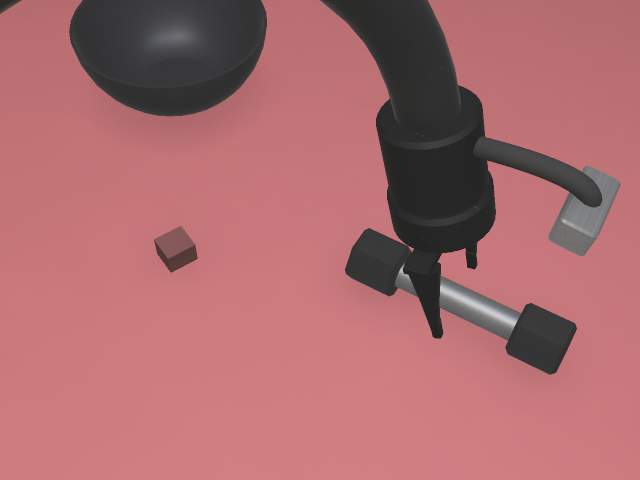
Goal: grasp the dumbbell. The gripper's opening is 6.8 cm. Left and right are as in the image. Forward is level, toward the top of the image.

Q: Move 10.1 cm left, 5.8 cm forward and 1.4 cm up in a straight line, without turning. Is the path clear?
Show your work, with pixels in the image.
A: Path of the gripper's tip: (455, 299) to (329, 230)
Height above the table: 2.4 cm to 3.8 cm
Nothing is in the way.
Answer: Yes
